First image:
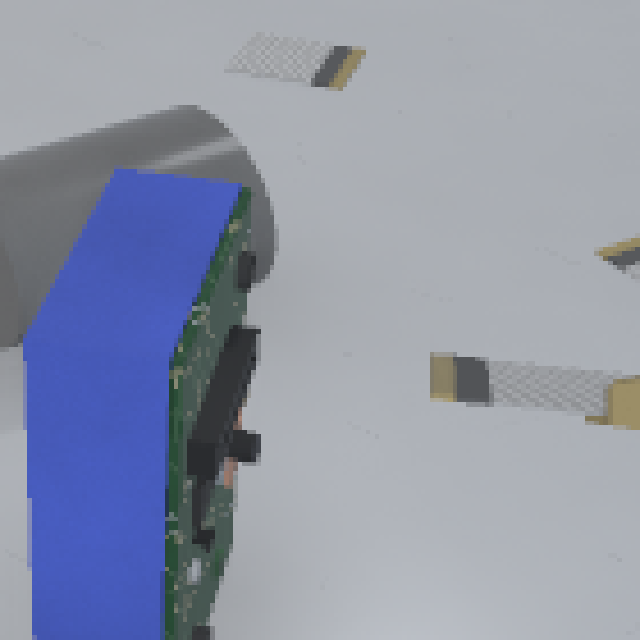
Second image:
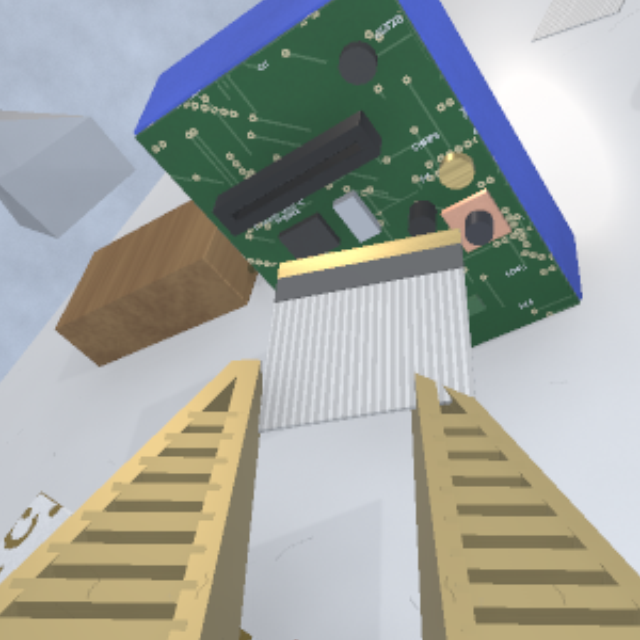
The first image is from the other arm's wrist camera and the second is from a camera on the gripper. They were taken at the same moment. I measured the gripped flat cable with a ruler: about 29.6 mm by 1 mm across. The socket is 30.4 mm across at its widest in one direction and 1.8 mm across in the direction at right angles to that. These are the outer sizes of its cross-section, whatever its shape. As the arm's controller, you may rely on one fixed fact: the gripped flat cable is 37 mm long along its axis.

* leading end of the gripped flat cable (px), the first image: (430, 375)
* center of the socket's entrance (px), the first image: (239, 401)
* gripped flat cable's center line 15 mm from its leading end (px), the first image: (518, 384)
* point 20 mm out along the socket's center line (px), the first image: (357, 419)
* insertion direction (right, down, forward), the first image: [-0.98, -0.15, 0.16]
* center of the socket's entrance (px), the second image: (293, 184)
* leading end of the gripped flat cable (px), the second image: (368, 248)
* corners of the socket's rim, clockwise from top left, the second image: (230, 215), (355, 142), (361, 150), (236, 221)
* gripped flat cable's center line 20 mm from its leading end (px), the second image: (365, 330)
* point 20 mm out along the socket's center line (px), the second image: (278, 249)
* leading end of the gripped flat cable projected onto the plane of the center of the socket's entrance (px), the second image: (380, 144)
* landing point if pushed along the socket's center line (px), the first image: (259, 350)
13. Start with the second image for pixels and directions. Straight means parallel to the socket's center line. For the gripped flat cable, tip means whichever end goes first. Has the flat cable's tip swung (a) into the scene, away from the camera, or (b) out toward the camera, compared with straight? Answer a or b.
a
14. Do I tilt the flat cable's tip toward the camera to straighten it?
Yes.
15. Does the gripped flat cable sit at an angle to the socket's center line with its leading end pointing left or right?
left
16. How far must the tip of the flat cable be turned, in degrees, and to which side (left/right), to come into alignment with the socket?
3 degrees, right
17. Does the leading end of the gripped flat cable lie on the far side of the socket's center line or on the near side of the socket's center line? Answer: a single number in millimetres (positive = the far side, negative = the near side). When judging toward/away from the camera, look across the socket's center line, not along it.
-11.8
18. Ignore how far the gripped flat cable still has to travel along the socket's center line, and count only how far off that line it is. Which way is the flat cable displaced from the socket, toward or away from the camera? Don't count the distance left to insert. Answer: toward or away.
toward
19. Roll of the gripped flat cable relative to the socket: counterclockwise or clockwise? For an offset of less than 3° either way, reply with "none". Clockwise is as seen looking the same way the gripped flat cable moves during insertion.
clockwise
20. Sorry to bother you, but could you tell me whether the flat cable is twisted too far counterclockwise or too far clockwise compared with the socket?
Clockwise
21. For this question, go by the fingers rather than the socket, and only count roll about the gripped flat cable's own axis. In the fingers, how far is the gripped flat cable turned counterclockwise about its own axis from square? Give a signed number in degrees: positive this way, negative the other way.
15
